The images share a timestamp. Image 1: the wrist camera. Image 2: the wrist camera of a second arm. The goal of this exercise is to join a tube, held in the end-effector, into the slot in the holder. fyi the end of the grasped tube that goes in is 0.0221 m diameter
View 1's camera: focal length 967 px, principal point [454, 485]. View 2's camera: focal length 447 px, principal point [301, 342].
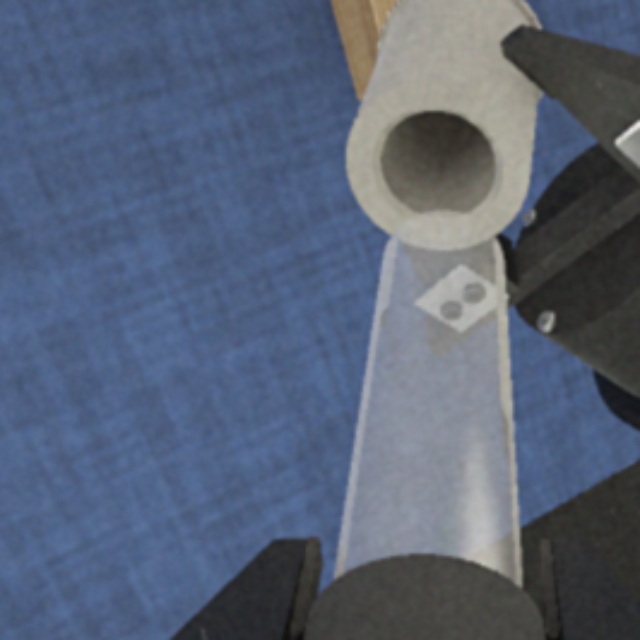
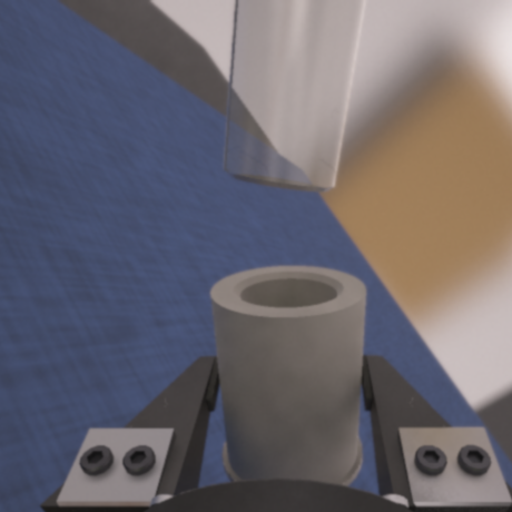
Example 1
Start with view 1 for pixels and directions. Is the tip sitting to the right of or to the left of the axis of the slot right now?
Right
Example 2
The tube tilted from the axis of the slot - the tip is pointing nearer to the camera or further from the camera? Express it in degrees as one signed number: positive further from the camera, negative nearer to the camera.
8.4
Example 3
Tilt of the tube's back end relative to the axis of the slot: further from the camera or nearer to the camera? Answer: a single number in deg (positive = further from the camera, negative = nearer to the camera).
-8.4
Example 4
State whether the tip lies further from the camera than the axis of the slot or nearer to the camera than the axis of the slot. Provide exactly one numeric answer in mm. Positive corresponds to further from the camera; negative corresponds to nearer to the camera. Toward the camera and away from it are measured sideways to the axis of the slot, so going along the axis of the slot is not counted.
4.6
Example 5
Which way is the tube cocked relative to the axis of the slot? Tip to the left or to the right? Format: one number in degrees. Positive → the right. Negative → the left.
-3.7
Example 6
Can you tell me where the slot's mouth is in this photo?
[437, 170]
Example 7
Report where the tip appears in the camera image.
[443, 265]
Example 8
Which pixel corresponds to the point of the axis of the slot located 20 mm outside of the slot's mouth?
[424, 225]
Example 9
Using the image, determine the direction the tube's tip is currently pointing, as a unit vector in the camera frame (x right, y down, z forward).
[0.01, -0.63, 0.77]
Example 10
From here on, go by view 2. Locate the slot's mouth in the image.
[288, 287]
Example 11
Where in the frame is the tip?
[278, 182]
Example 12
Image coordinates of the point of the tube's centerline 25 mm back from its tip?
[296, 33]
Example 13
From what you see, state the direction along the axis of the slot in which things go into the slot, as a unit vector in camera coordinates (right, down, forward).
[0.01, 0.90, 0.44]
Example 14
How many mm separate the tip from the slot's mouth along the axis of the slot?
24.2 mm
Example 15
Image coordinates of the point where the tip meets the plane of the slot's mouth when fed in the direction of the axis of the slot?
[282, 297]
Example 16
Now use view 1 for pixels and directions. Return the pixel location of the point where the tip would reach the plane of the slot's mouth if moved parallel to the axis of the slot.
[457, 196]
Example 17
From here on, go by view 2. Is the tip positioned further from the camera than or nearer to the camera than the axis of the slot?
Nearer
